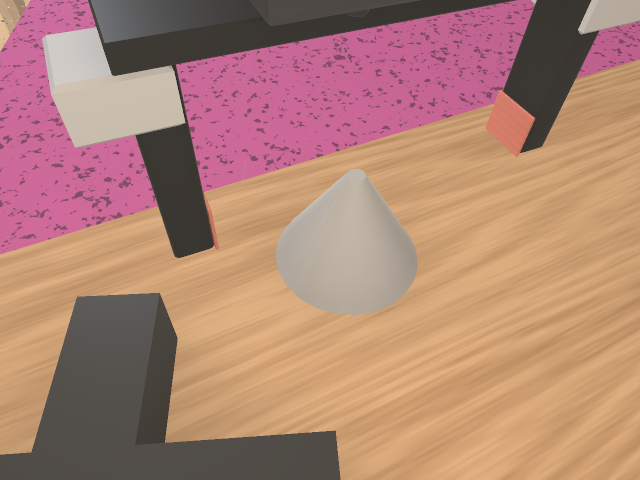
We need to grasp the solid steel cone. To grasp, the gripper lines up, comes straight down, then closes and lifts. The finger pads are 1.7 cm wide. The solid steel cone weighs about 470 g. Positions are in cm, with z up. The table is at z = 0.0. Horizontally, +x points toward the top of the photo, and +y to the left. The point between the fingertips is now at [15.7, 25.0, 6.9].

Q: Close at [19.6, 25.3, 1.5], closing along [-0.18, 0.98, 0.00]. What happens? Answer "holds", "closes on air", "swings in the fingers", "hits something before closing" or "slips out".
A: slips out
